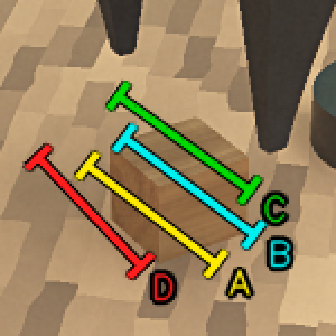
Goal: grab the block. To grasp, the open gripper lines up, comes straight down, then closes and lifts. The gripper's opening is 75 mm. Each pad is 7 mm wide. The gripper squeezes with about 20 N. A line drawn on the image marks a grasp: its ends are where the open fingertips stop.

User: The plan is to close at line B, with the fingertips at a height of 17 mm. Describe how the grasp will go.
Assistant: It's held firmly, and lifts cleanly.
